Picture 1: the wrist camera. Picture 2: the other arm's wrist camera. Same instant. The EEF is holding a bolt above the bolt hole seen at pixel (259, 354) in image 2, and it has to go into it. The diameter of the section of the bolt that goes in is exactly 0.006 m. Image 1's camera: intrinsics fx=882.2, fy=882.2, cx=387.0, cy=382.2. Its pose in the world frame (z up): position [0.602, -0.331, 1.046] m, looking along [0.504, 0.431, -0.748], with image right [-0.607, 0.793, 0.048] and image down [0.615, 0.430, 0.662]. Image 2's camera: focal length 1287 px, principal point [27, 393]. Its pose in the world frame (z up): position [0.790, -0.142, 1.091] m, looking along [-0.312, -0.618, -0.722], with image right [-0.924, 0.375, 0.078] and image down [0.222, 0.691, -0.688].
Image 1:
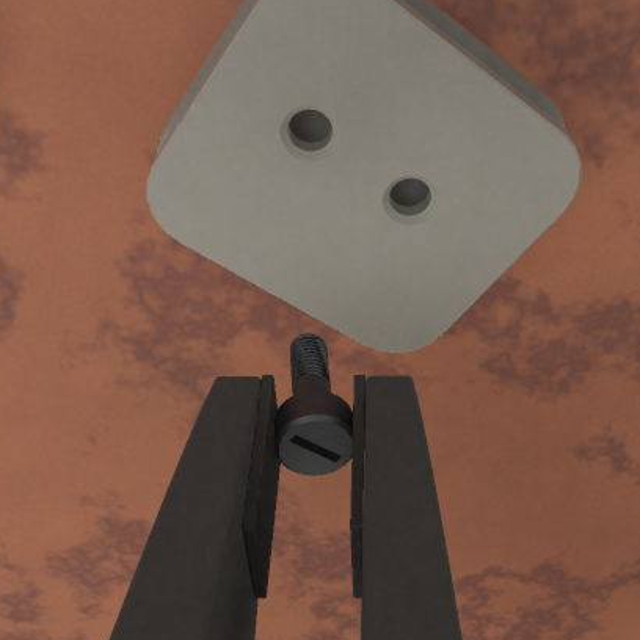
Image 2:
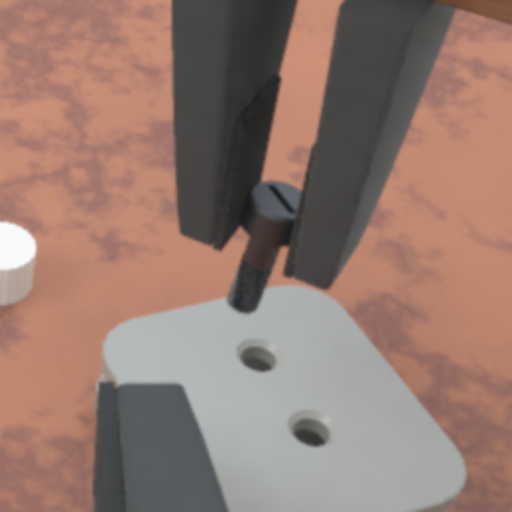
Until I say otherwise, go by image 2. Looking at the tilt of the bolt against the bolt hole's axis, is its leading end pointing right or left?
left

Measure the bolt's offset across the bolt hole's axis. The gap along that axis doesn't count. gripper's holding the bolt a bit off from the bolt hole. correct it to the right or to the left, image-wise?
to the right

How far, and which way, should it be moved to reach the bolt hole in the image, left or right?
5.9 mm right

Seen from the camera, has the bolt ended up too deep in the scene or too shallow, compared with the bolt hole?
Too shallow

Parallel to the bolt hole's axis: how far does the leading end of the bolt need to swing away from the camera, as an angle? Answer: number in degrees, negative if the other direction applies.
2.1

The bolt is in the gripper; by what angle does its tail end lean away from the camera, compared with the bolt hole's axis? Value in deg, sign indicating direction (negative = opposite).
2.1
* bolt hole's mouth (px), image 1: [310, 133]
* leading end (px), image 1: [308, 347]
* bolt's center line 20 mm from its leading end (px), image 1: [314, 430]
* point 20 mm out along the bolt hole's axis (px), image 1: [307, 193]
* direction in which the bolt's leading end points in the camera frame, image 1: [-0.11, -0.62, 0.78]
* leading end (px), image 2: [242, 303]
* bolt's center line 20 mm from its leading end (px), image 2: [274, 217]
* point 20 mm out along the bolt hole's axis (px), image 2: [280, 283]
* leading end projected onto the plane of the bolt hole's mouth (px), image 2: [211, 416]
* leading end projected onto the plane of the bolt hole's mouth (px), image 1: [311, 244]

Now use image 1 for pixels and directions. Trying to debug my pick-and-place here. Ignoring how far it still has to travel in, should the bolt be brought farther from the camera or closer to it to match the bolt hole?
Closer

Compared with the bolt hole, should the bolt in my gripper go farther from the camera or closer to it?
It should go closer to the camera.
